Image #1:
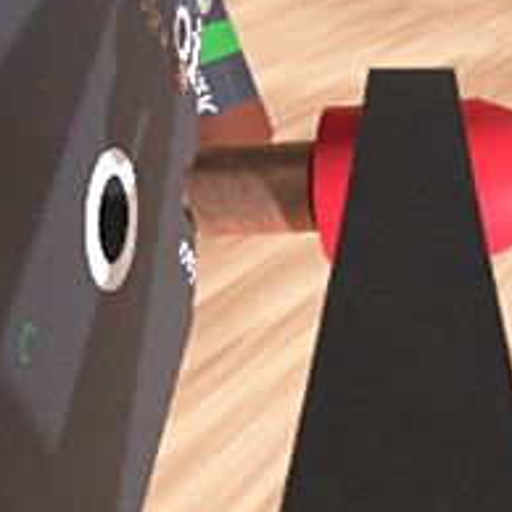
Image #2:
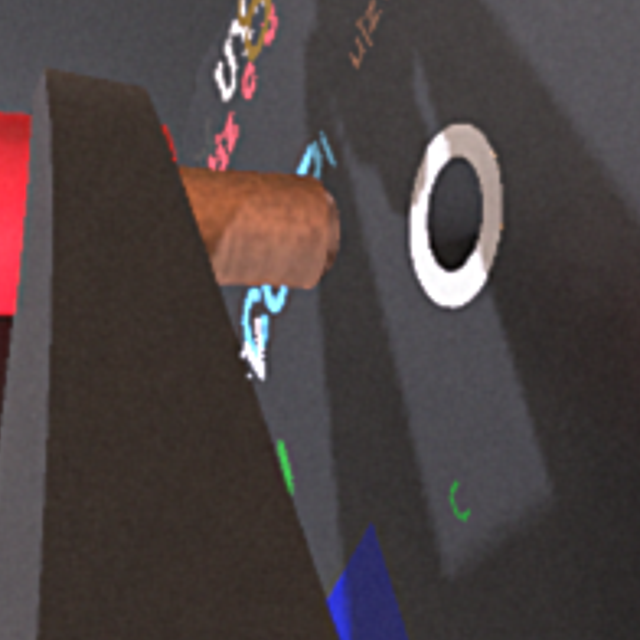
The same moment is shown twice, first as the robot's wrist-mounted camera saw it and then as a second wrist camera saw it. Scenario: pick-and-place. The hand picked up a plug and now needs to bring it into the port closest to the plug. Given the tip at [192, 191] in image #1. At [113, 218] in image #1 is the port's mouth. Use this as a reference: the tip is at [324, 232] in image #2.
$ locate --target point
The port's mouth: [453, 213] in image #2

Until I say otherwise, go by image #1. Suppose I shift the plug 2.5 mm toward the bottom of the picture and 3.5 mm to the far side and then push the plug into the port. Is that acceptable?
Not yet. Tilt the plug's tail end 4° to the far side, pivoting on its tip. Then make that move, and push it straight in.
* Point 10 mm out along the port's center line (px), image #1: [209, 216]
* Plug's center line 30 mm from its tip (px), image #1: [495, 176]
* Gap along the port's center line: 9.2 mm
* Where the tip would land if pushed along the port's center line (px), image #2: [430, 245]
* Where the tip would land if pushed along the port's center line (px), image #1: [101, 194]

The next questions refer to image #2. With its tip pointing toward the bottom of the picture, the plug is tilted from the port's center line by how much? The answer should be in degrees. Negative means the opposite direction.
-3

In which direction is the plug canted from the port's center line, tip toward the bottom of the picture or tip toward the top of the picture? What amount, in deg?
Up, 3°
